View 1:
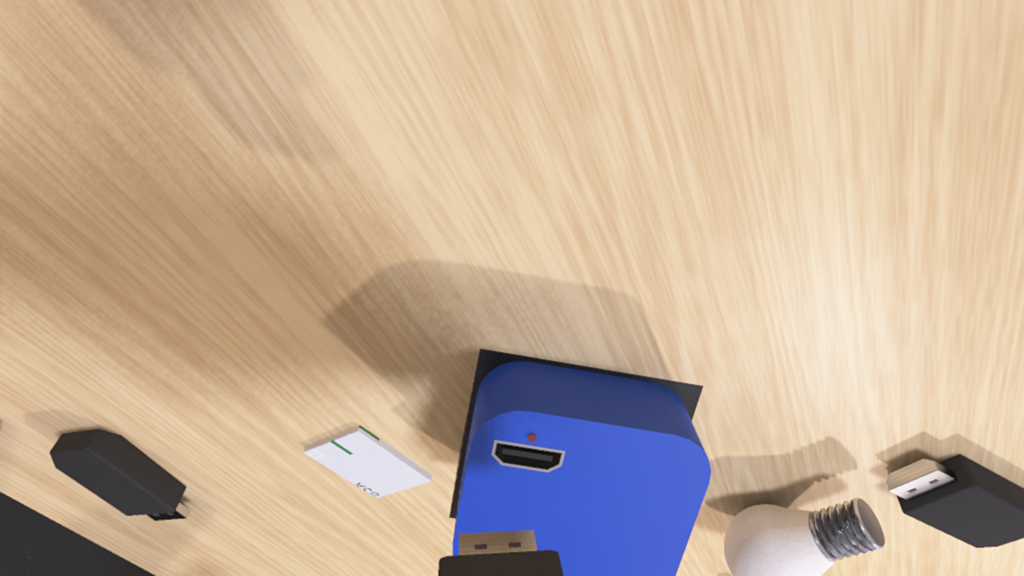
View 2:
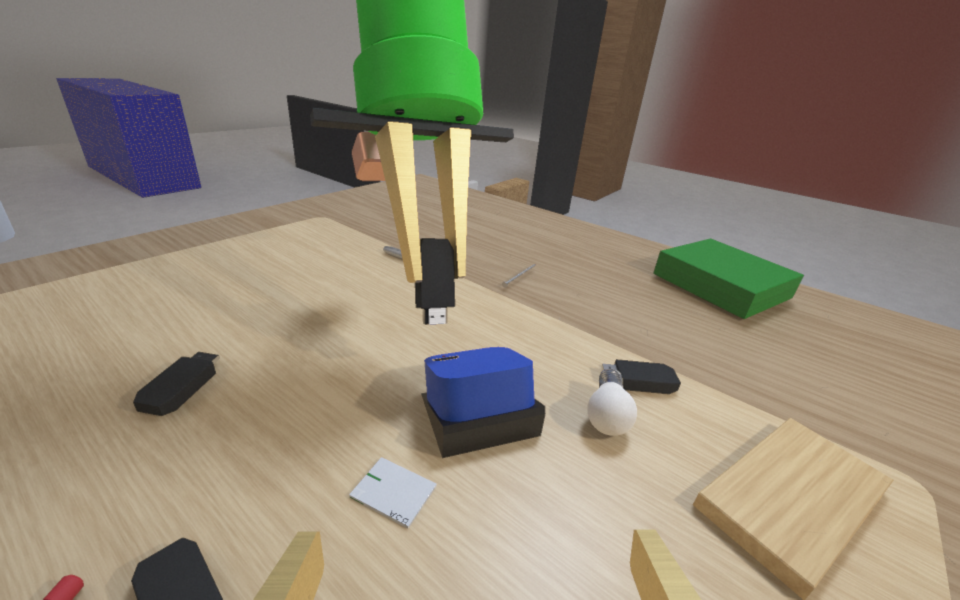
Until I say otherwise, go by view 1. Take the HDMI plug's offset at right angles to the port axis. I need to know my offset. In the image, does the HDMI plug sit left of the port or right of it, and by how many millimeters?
Left of it, 6 mm
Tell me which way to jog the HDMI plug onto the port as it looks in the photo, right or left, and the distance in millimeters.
Right, 6 millimeters
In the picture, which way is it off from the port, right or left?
left
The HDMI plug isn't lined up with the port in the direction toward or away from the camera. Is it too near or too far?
Too far
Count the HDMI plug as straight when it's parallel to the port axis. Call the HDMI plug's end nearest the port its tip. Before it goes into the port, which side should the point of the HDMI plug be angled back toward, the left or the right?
It should be angled back toward the right.
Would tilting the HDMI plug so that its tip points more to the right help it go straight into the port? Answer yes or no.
yes
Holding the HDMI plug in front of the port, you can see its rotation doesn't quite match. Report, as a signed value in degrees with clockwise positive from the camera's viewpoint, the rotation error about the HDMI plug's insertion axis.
-10.5 degrees
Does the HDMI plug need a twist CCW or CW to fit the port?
It needs a 10.5° twist CW.
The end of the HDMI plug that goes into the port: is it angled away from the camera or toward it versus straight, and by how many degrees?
Away from the camera, 5.2°
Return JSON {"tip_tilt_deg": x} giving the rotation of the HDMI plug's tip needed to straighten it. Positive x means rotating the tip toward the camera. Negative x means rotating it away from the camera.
{"tip_tilt_deg": 5.2}
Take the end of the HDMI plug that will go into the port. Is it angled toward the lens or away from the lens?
Away from the lens
